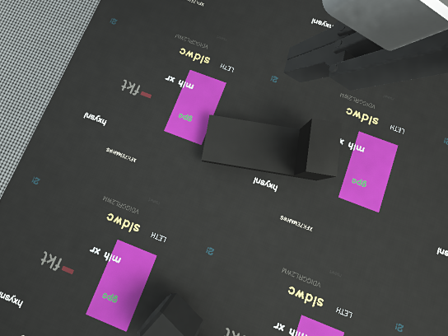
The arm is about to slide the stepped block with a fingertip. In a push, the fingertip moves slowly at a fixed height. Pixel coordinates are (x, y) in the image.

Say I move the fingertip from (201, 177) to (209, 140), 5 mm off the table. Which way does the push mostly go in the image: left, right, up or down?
up

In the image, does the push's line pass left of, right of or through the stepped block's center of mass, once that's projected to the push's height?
Left of it

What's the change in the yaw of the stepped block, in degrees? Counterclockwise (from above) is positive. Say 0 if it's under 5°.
-21
